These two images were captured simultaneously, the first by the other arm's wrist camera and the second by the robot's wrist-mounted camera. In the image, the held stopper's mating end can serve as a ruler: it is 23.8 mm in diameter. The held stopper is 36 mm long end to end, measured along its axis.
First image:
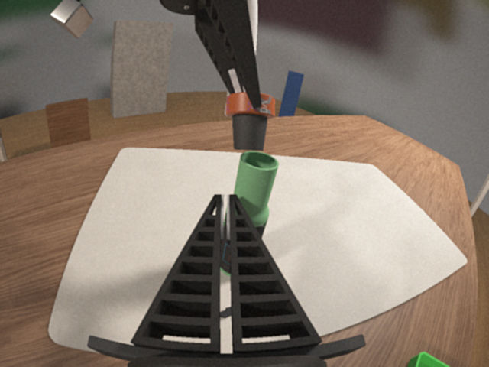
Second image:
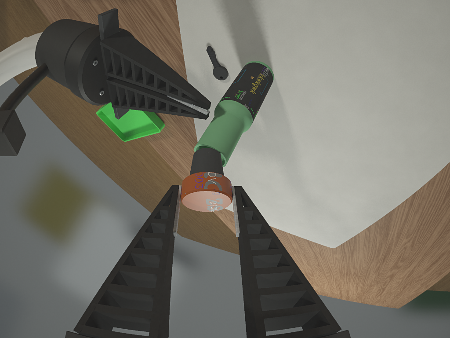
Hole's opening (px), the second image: [210, 156]
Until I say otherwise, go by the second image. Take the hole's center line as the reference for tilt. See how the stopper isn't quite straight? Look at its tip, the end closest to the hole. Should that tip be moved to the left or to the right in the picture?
Right
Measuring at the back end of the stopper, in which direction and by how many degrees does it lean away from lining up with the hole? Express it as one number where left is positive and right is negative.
-23°
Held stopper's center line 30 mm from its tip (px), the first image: [250, 106]
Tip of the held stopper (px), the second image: [207, 156]
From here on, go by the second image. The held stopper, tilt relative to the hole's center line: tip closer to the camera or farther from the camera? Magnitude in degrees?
Farther, 11°
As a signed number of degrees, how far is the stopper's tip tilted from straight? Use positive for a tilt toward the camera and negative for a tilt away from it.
-11°
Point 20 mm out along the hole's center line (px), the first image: [265, 133]
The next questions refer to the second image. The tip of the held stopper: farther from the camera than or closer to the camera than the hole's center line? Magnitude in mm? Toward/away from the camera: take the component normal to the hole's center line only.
Closer, 8.9 mm
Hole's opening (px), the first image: [259, 159]
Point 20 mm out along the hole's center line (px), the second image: [198, 177]
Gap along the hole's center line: 6.2 mm
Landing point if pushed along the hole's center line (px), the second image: [210, 150]
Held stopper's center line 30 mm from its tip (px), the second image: [206, 193]
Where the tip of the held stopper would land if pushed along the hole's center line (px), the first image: [246, 158]
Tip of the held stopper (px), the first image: [248, 150]
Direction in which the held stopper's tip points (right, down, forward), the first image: [-0.04, 0.99, 0.11]
